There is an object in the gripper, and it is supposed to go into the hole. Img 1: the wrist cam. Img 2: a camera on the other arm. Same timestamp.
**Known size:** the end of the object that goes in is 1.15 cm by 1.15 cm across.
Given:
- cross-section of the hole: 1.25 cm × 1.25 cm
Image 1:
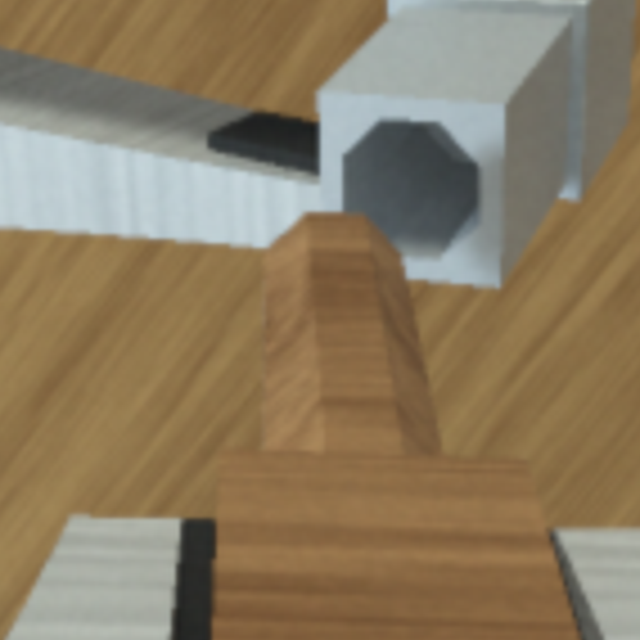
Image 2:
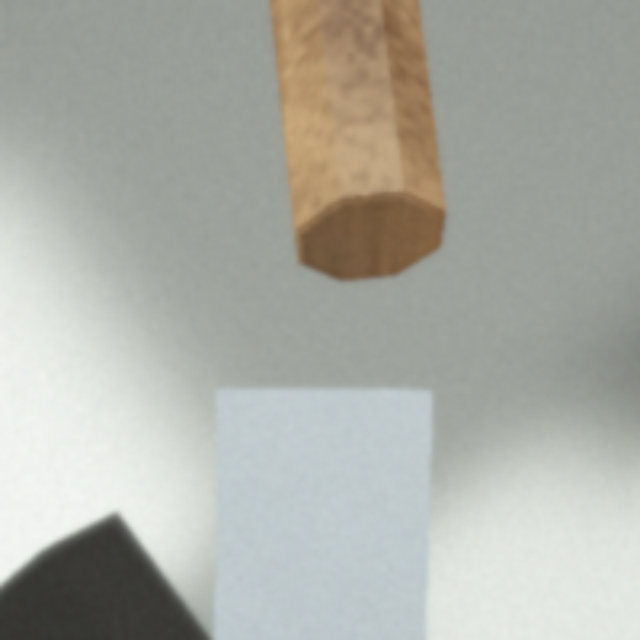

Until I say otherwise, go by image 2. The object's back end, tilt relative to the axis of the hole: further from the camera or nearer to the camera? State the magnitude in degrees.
Further, 19 degrees

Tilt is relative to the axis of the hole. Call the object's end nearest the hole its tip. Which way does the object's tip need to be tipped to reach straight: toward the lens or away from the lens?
Away from the lens, by 19°.

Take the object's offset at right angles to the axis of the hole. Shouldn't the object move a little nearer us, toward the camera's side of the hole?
No

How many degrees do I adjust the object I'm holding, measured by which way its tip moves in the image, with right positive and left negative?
-7°
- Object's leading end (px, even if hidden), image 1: (331, 278)
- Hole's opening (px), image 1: (410, 190)
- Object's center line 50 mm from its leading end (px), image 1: (357, 523)
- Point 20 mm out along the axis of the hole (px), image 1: (340, 278)
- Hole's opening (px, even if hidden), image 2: (317, 401)
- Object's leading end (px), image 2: (370, 242)
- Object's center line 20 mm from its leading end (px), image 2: (344, 16)
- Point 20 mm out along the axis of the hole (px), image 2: (320, 141)
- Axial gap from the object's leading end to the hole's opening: 11.6 mm
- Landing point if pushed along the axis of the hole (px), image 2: (368, 396)
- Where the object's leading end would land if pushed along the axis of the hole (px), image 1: (372, 228)

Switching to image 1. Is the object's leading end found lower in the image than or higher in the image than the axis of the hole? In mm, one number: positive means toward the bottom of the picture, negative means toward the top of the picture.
3.9

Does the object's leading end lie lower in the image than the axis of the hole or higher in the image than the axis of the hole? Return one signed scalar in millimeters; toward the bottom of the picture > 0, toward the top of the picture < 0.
3.9

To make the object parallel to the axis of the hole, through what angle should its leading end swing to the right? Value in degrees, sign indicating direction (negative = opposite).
20
